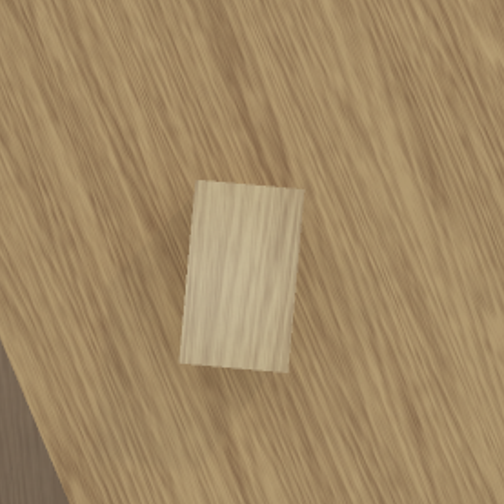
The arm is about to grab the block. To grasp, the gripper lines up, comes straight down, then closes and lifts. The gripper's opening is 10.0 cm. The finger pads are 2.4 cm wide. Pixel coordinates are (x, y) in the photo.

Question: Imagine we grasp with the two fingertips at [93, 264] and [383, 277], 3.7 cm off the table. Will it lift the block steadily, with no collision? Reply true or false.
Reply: false
